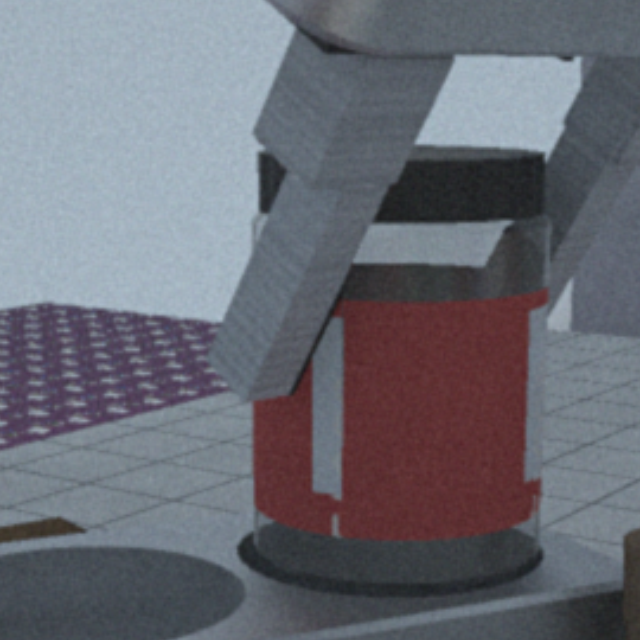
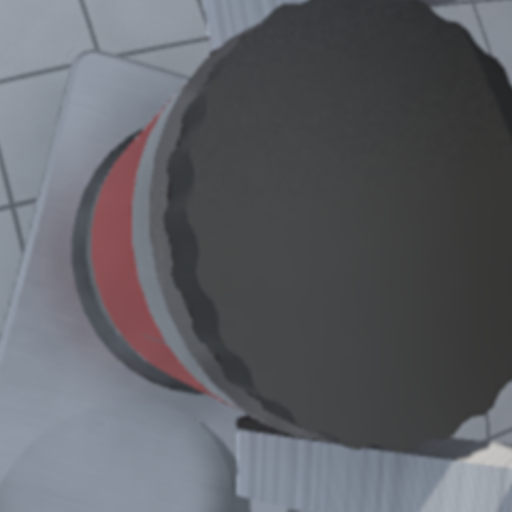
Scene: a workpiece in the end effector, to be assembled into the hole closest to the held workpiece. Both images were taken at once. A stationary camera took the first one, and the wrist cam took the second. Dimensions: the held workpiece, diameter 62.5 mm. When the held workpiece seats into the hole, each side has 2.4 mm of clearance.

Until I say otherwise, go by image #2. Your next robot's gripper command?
It's lined up and straight, so guide it straight in.

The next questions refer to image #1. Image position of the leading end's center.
[396, 547]

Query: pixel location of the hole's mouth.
[390, 548]

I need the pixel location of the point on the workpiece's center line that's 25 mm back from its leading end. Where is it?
[397, 436]

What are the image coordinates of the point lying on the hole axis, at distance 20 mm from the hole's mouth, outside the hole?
[391, 460]

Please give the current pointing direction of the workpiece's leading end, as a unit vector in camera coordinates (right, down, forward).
[0.00, 0.97, 0.25]

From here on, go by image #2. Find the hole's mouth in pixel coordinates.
[208, 253]

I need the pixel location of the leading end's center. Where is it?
[212, 249]

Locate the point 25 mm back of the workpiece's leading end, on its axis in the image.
[247, 242]

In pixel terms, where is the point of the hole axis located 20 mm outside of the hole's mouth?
[235, 248]

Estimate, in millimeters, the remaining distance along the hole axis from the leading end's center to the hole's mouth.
0.2 mm

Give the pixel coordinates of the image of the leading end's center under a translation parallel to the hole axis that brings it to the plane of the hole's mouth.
[212, 249]

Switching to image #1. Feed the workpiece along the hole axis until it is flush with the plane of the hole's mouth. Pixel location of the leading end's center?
[396, 548]

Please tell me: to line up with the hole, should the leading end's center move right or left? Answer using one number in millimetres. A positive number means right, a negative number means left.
-1.3
